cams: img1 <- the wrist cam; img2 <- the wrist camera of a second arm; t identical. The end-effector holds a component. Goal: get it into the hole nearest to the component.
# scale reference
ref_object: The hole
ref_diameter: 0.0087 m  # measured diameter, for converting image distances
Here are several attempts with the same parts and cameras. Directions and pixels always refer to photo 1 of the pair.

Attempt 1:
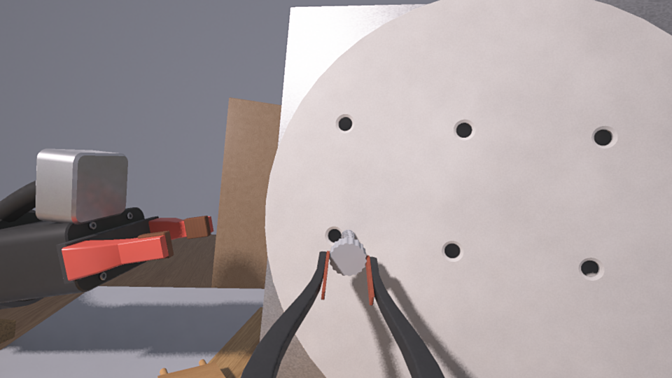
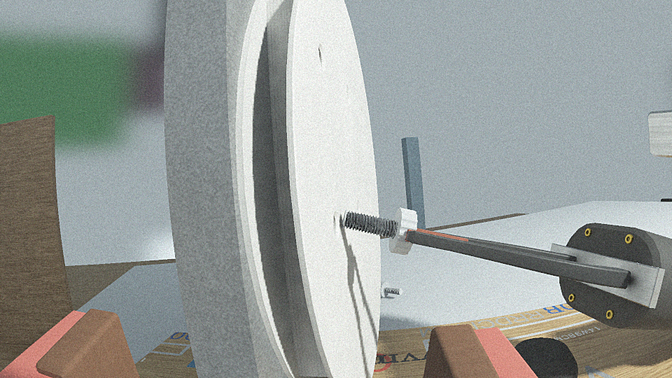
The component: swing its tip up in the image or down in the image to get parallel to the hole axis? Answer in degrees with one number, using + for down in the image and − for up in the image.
19
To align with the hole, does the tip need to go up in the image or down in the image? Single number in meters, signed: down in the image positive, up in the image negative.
0.001
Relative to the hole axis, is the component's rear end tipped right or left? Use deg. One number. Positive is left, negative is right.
-10
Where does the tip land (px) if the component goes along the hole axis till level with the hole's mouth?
x=348, y=234
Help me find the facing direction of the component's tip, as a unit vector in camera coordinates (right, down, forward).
[0.04, -0.31, 0.95]

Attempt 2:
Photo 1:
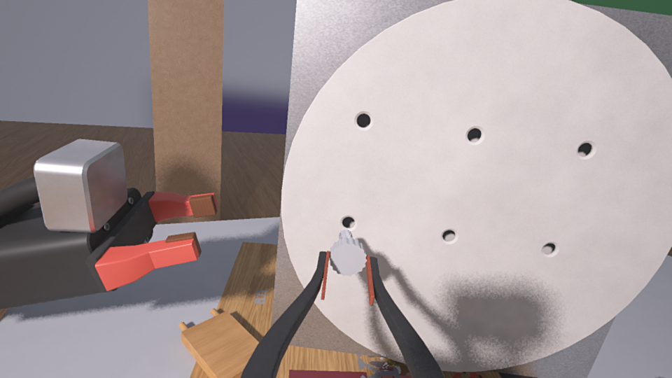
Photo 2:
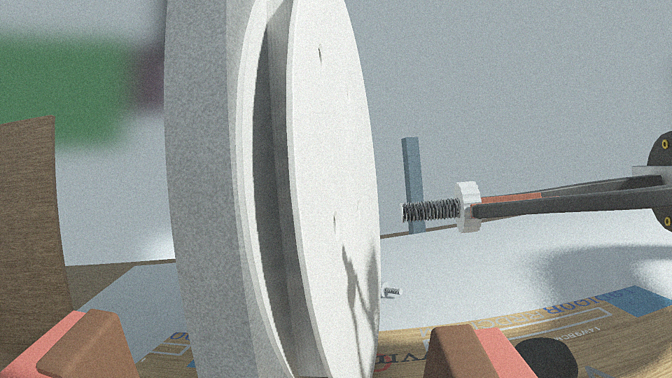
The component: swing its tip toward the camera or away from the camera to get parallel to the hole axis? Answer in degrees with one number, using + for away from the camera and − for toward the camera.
0
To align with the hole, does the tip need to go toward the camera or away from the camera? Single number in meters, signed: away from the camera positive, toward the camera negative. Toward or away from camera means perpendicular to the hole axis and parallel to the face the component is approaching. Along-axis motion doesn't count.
0.004
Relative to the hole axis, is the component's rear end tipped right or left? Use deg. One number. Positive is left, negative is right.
-4
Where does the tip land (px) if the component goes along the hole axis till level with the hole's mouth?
x=345, y=218
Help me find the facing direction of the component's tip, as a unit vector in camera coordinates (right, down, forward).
[-0.02, -0.31, 0.95]

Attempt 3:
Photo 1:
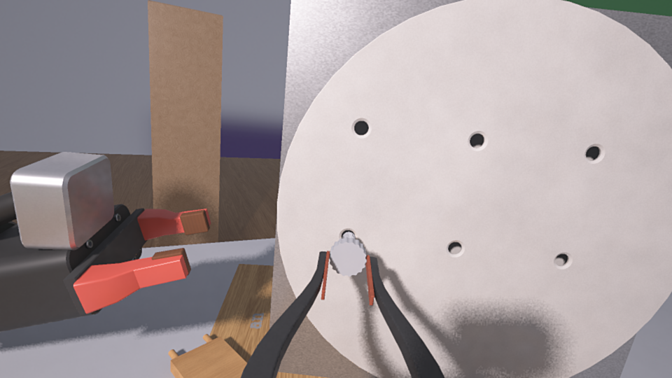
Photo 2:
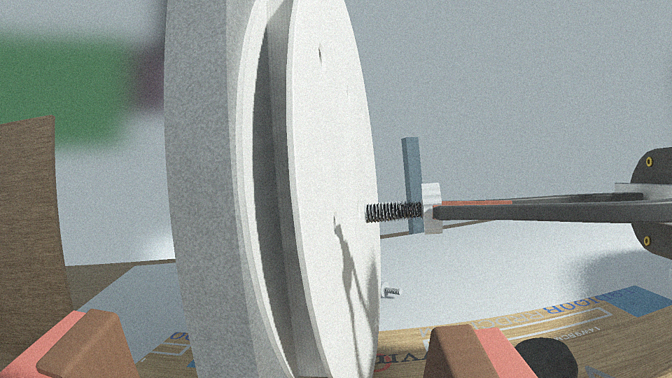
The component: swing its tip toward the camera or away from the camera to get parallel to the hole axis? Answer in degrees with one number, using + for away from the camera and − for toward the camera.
0
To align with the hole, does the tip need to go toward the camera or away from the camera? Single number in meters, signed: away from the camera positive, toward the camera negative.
0.004
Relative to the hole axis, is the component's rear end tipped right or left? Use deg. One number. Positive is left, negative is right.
2
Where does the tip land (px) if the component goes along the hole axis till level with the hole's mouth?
x=348, y=230
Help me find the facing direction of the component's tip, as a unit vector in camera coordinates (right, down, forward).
[0.06, -0.24, 0.97]
